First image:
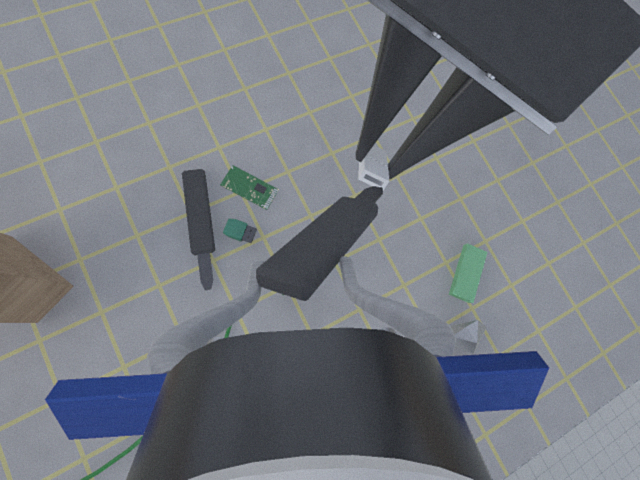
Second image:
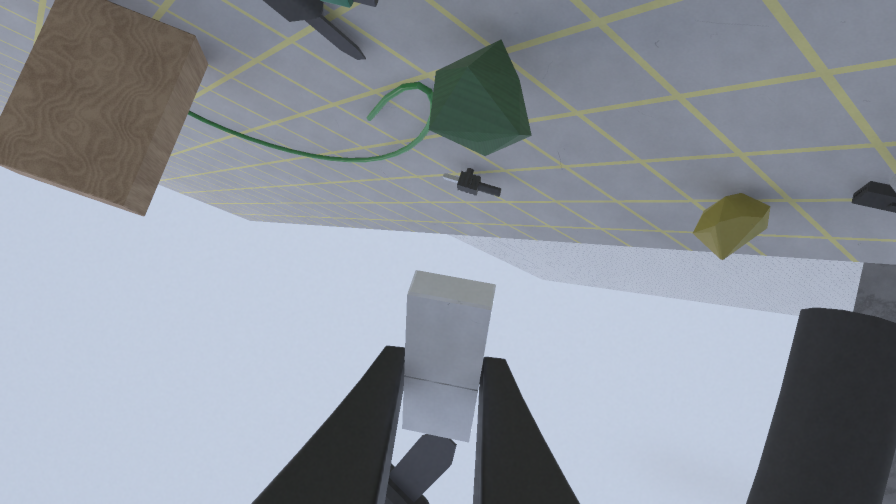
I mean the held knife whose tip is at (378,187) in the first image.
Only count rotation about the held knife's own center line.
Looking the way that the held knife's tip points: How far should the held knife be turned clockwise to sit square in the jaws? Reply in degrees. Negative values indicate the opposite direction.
-4
